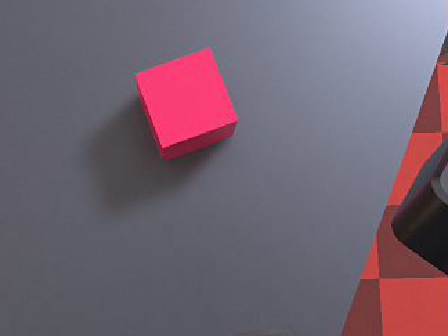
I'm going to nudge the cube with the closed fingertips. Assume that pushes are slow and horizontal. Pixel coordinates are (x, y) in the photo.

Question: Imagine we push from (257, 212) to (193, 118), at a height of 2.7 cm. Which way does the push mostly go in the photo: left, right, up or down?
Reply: up

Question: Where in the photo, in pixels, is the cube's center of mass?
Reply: (185, 106)

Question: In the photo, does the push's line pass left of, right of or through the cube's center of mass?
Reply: Through it

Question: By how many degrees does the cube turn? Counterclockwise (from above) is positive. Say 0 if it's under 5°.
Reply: 0
